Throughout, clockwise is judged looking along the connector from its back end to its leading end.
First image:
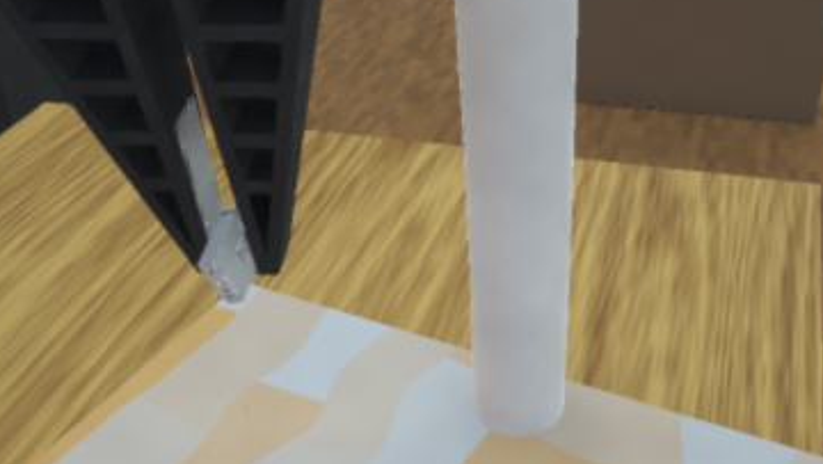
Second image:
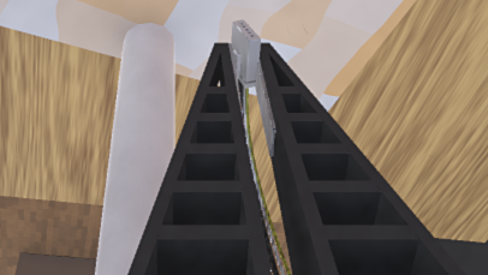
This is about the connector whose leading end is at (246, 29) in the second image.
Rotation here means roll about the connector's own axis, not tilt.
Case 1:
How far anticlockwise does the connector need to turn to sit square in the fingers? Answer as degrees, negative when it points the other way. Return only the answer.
20
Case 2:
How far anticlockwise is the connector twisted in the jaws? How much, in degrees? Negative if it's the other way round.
-20
